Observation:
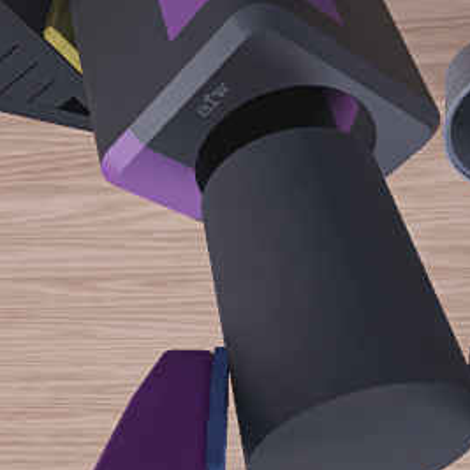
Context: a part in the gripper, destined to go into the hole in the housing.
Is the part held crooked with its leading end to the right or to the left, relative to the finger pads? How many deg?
11 degrees left

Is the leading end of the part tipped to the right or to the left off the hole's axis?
Right

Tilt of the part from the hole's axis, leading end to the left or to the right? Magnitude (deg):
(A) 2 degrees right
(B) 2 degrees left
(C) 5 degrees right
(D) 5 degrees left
A

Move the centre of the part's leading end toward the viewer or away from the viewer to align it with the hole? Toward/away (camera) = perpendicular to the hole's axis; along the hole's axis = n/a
Away

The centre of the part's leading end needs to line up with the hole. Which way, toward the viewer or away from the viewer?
Away
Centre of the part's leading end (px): (290, 194)
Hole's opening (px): (286, 158)
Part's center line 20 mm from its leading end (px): (330, 326)
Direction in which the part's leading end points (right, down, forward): [-0.19, -0.80, 0.57]
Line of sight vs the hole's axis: 48 degrees
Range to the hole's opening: 12.9 cm
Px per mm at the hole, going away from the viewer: 5.1
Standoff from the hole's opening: 9.7 mm
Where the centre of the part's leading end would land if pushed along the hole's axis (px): (271, 140)
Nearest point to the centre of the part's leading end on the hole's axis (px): (305, 212)
